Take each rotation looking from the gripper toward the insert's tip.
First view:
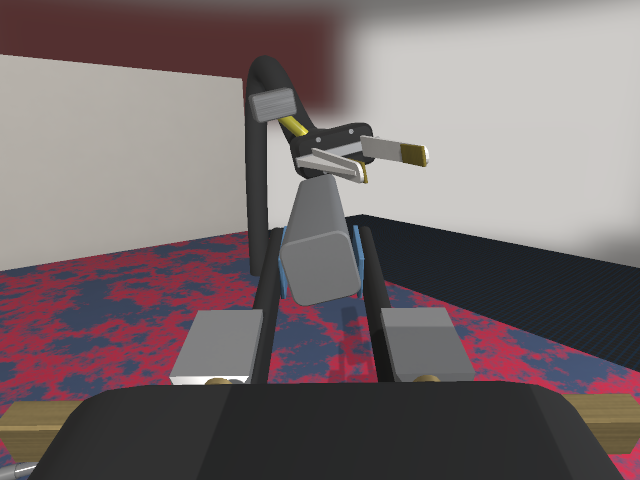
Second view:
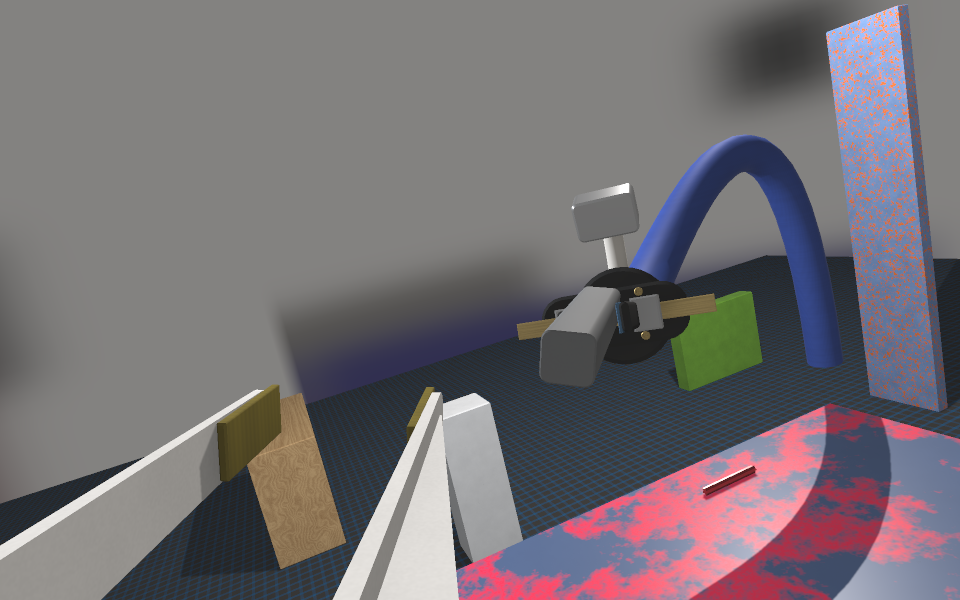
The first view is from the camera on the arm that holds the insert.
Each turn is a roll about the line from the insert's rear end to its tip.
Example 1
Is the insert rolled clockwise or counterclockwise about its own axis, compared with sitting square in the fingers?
Counterclockwise
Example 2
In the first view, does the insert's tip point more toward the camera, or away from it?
Away
